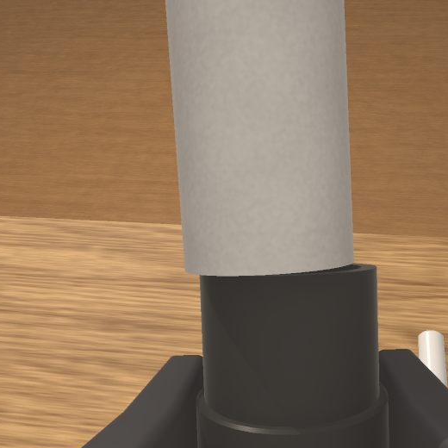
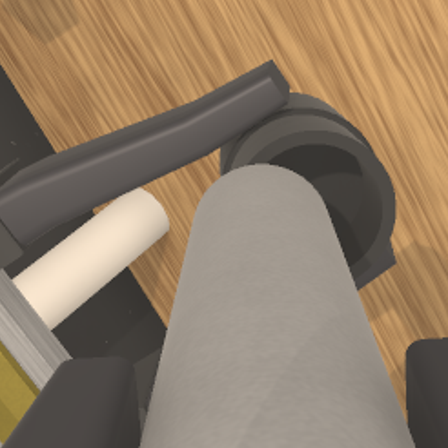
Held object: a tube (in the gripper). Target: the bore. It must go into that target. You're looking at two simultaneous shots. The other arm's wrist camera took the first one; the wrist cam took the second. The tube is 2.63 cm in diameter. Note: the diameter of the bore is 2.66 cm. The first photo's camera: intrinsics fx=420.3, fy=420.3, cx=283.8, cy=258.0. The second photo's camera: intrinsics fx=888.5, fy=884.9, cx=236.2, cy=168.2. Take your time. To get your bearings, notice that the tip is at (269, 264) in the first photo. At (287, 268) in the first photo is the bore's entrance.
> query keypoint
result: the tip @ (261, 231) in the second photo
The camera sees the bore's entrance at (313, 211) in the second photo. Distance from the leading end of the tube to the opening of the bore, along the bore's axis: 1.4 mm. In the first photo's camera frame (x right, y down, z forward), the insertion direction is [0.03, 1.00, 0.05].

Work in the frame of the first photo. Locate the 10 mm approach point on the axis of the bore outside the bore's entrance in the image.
(286, 213)
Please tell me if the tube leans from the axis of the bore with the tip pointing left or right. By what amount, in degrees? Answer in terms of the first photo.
right, 1 degree
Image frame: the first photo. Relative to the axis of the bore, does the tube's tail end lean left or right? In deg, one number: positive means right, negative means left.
-1
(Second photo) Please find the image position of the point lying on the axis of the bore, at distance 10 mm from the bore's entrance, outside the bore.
(320, 224)
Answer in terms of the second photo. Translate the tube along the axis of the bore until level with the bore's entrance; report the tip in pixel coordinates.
(260, 229)
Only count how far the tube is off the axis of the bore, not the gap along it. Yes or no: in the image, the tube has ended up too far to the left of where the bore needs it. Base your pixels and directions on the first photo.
Yes
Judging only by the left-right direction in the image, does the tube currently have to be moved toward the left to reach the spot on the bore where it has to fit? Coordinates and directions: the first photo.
No
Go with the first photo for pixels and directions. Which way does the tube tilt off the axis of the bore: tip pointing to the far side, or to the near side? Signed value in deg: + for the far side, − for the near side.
2
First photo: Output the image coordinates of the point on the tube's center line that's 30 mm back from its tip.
(259, 68)
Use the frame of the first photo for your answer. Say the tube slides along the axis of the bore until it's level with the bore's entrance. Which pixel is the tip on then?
(270, 273)
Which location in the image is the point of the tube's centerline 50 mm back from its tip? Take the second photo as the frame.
(267, 328)
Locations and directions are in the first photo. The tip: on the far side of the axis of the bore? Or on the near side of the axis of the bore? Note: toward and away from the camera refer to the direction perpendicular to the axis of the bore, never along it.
near side
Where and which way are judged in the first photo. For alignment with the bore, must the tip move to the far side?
yes
